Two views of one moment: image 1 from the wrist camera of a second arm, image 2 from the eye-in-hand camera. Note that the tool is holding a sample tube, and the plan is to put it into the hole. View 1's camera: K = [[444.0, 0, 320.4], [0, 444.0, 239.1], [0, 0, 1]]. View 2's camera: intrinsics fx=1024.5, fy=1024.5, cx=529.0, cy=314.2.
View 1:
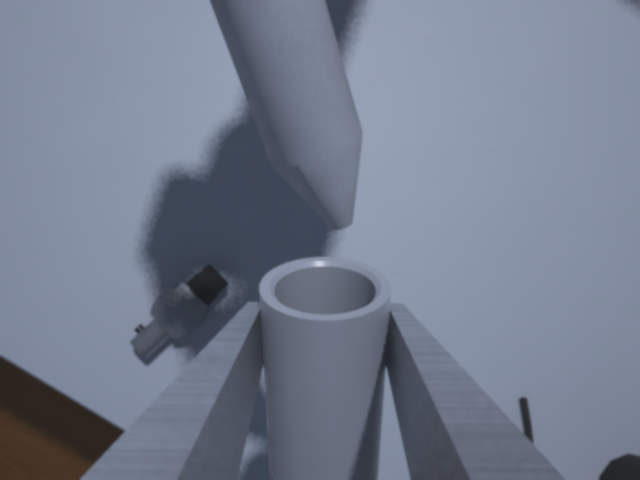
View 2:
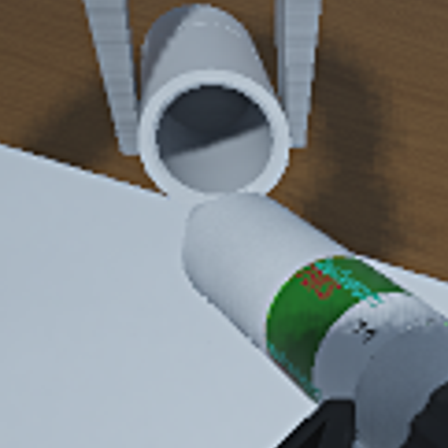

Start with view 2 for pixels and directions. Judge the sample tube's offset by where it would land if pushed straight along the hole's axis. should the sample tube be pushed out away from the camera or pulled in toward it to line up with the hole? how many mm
pulled in toward the camera, 14.5 mm
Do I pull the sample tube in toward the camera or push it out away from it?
Pull it in toward the camera, 14.5 mm.
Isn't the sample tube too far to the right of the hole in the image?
No
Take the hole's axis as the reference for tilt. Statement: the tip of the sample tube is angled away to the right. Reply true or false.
false
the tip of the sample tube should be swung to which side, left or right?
right
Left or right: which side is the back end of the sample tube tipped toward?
Right
